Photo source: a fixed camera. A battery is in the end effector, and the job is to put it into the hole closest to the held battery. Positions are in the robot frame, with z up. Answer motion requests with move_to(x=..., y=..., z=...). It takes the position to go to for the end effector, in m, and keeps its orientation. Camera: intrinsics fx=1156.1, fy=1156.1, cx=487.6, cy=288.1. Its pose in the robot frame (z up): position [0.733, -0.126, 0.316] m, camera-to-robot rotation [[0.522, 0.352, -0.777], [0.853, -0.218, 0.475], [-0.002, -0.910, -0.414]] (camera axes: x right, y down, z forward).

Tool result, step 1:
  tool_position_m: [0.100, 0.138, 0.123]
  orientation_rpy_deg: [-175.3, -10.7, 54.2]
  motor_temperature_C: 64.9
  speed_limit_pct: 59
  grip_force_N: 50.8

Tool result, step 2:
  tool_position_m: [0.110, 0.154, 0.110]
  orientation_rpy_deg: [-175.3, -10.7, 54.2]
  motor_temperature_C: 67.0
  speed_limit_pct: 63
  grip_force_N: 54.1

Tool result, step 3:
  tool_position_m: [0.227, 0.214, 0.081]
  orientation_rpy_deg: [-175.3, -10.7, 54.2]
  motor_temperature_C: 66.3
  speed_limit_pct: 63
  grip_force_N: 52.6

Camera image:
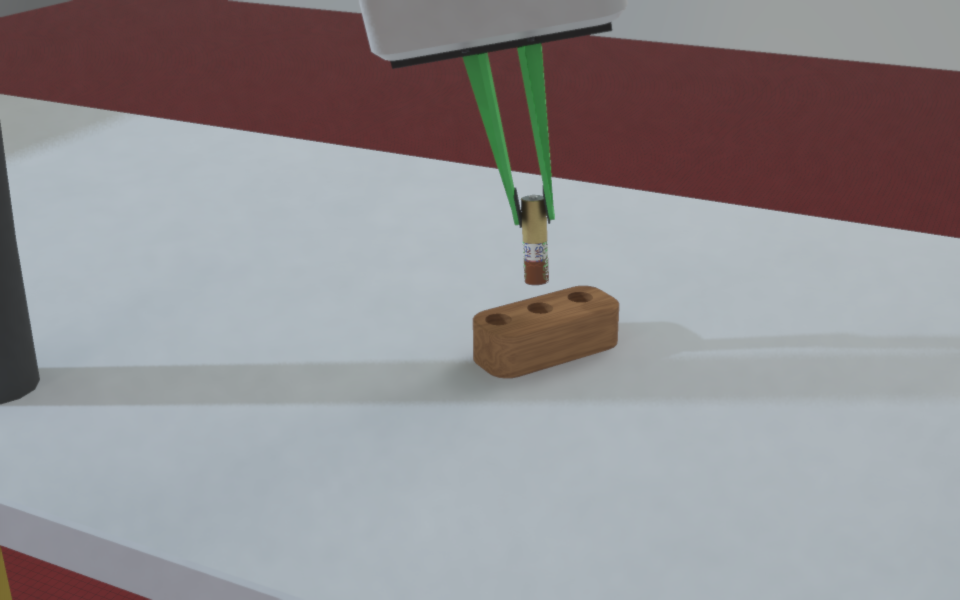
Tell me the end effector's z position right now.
0.081 m
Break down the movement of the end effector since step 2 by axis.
[0.117, 0.060, -0.029]
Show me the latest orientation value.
[-175.3, -10.7, 54.2]
